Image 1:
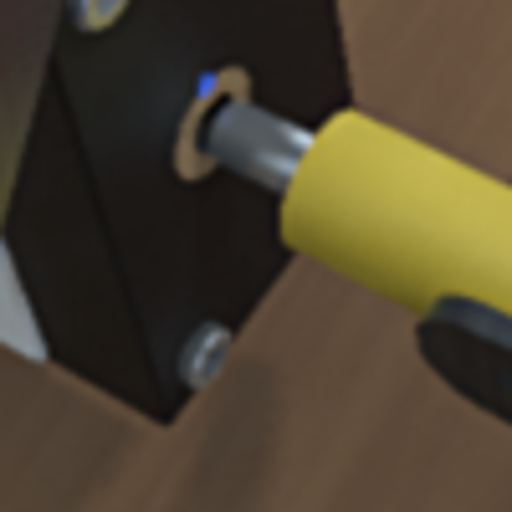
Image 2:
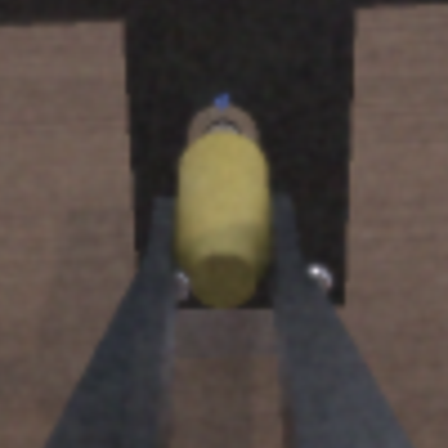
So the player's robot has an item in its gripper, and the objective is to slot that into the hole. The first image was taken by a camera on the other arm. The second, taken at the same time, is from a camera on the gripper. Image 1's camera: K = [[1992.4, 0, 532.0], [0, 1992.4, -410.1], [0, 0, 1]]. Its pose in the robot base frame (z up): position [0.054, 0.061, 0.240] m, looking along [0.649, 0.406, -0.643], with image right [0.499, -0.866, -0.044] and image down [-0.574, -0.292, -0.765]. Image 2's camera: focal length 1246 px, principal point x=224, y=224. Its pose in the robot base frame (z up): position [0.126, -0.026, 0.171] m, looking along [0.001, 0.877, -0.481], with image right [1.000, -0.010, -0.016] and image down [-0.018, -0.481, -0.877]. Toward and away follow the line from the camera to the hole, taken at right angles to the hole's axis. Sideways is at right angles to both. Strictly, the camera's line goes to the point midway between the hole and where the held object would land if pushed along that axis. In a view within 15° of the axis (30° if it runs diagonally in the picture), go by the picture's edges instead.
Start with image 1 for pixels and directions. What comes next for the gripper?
It's lined up and straight, so guide it straight in.
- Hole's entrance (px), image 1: x=213, y=123
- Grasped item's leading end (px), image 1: x=220, y=126
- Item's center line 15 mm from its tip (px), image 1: x=362, y=198
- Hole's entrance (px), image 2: x=222, y=136
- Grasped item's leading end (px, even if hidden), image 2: x=222, y=138
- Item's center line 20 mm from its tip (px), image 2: x=223, y=201
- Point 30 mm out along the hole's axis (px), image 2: x=224, y=235
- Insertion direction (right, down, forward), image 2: [-0.01, -0.48, 0.88]
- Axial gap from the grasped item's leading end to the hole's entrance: 0.8 mm
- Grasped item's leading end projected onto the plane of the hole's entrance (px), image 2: x=222, y=136
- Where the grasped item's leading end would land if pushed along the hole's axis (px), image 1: x=213, y=122
